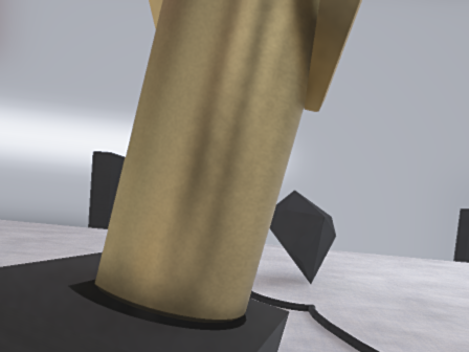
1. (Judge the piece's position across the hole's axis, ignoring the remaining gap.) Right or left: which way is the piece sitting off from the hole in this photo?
right
